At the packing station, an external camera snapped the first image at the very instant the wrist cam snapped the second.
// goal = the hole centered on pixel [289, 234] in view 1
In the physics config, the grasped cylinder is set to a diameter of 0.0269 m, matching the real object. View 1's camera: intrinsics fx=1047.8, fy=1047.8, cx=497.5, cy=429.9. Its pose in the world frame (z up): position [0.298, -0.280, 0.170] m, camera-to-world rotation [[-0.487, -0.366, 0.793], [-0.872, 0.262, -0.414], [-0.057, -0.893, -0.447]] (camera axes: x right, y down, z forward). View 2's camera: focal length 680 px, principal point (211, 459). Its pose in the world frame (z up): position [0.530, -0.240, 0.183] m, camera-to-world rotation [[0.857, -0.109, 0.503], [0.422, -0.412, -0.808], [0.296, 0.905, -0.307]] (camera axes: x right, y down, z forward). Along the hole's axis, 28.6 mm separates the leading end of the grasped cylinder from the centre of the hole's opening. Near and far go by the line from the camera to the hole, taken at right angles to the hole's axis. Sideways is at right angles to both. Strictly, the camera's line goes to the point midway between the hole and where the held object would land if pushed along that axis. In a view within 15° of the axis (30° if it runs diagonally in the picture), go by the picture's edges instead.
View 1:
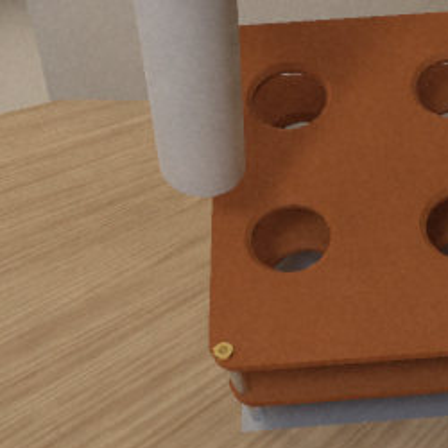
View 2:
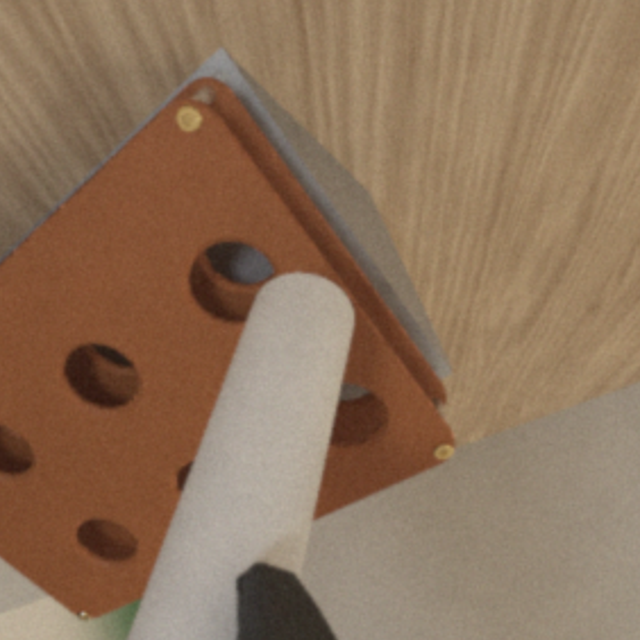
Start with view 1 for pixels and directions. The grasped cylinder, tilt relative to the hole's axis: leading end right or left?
Left
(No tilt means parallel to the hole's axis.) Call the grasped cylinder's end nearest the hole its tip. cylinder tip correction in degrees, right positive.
11
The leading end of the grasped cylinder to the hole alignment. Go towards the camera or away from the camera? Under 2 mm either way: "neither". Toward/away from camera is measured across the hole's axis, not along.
Towards
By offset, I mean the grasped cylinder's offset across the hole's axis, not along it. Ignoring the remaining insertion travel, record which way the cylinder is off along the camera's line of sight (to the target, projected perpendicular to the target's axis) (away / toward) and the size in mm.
Away, 15.6 mm
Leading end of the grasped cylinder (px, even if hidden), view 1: (203, 166)
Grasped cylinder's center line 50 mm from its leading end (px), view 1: (191, 48)
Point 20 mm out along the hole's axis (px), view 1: (278, 200)
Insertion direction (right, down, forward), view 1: [0.00, 0.39, 0.92]
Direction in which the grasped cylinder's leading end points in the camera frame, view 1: [-0.18, 0.45, 0.88]
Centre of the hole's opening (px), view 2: (231, 287)
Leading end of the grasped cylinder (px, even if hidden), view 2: (303, 313)
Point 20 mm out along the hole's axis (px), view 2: (221, 318)
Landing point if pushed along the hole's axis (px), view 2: (309, 268)
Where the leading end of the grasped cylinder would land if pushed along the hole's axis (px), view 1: (224, 217)
